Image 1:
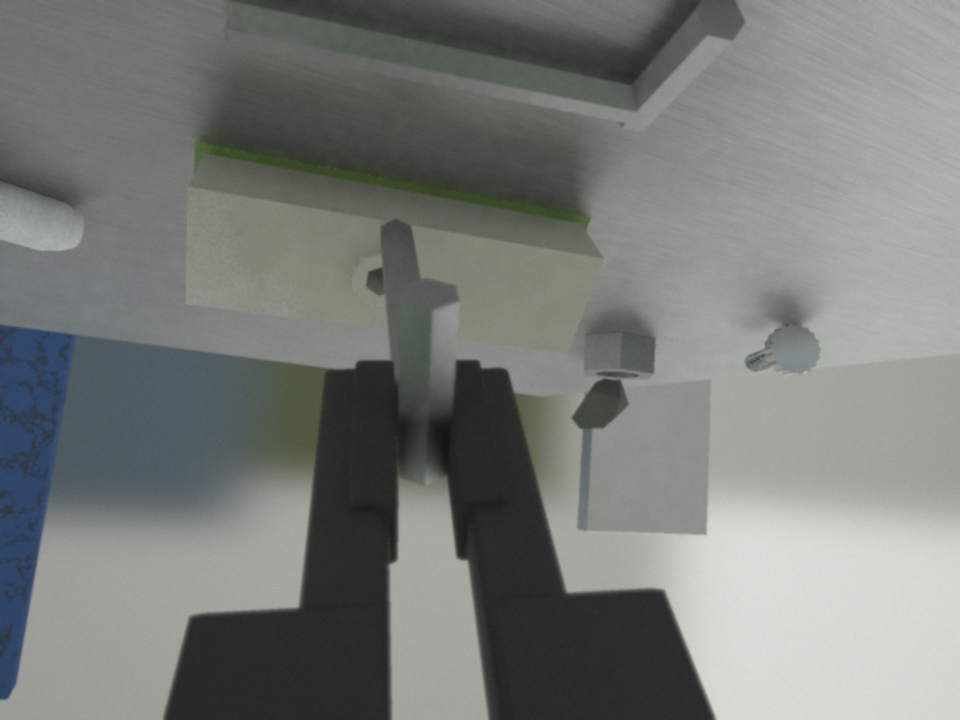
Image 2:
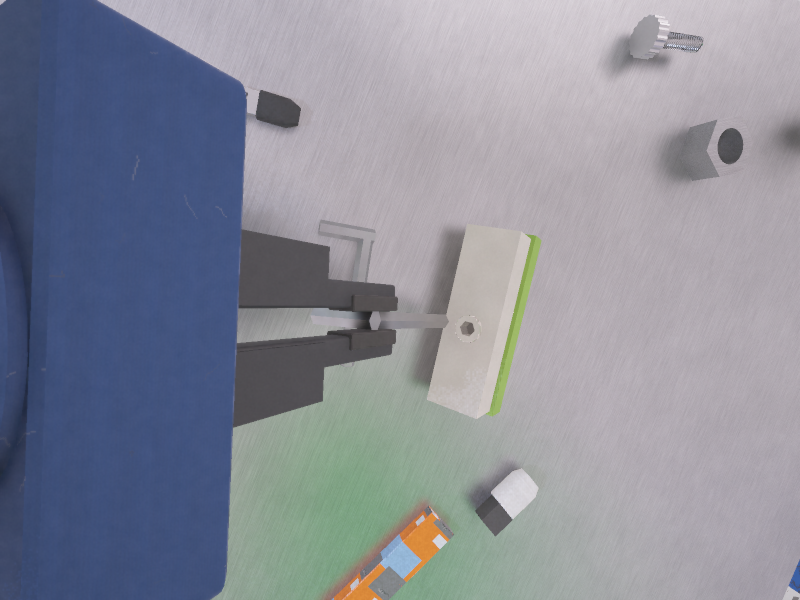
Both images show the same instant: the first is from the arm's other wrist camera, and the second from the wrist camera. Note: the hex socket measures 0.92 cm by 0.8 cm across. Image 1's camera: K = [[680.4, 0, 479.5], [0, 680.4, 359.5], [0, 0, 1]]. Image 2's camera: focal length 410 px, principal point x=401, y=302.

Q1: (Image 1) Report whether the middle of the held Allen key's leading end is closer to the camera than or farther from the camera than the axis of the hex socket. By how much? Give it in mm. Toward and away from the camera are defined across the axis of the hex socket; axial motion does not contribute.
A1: Closer, 14 mm

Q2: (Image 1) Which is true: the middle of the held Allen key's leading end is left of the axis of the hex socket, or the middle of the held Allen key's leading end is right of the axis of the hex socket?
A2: Right

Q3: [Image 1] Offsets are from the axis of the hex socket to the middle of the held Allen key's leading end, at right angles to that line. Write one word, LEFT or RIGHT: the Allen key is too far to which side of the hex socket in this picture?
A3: RIGHT

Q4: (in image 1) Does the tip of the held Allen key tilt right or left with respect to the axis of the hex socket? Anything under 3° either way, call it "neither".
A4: neither

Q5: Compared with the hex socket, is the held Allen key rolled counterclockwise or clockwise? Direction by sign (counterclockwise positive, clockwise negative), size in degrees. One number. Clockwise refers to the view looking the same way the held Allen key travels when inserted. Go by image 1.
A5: 10

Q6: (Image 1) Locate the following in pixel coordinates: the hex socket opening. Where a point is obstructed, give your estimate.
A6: x=381, y=281

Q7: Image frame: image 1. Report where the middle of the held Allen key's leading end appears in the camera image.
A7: x=395, y=233

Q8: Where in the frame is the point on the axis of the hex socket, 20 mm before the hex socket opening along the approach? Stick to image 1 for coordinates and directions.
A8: x=385, y=321

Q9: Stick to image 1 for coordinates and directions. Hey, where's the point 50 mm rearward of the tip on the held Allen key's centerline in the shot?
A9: x=410, y=345

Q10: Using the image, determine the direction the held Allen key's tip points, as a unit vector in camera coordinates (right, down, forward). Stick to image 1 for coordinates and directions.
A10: [-0.15, -0.57, 0.80]

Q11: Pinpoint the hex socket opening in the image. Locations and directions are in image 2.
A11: x=467, y=328

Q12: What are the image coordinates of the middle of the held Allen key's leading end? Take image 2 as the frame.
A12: x=442, y=320

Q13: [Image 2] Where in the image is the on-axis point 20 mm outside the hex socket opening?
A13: x=453, y=329

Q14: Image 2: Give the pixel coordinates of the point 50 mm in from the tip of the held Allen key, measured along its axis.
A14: x=399, y=320

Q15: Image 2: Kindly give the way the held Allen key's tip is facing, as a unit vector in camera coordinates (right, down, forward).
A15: [0.50, 0.05, 0.87]

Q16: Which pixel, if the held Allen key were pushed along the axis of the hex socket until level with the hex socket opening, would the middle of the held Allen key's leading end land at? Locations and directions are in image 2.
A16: x=444, y=321

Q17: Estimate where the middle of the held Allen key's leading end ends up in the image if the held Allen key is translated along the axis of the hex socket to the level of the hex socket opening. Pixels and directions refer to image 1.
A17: x=395, y=229

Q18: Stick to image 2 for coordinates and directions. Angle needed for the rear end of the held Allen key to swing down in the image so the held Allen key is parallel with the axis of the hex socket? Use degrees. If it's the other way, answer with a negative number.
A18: 0

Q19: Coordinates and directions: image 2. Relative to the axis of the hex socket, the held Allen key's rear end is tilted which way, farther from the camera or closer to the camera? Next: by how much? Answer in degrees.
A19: 0°
